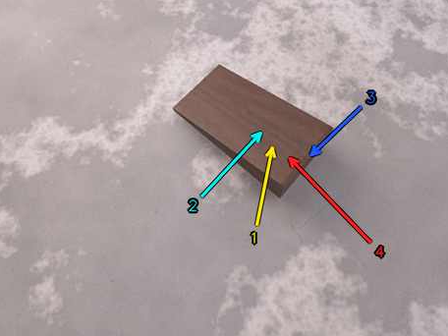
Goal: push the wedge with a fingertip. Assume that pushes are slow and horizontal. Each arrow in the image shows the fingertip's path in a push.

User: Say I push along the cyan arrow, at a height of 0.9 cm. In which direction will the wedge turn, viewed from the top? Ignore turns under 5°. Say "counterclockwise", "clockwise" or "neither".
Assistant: neither
